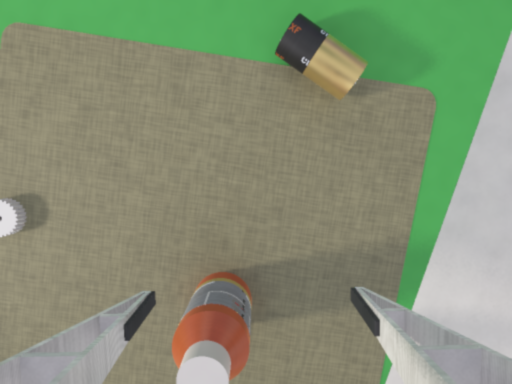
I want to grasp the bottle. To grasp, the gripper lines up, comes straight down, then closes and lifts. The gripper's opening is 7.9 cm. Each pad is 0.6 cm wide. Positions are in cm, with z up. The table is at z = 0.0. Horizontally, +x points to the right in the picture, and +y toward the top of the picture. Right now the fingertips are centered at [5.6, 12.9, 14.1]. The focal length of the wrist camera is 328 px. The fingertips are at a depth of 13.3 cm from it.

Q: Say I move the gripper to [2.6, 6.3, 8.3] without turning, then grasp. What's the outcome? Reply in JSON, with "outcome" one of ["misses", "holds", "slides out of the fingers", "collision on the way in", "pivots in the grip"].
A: {"outcome": "holds"}

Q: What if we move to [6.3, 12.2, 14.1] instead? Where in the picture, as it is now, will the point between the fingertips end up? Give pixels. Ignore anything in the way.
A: [271, 314]

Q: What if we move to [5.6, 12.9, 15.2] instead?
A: [252, 307]

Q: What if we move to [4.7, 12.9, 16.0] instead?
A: [228, 316]

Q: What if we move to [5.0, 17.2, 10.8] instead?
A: [241, 184]

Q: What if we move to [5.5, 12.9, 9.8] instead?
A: [252, 262]

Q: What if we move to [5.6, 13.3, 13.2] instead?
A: [253, 277]

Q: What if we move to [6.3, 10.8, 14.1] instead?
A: [271, 345]

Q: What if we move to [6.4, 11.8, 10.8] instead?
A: [270, 291]
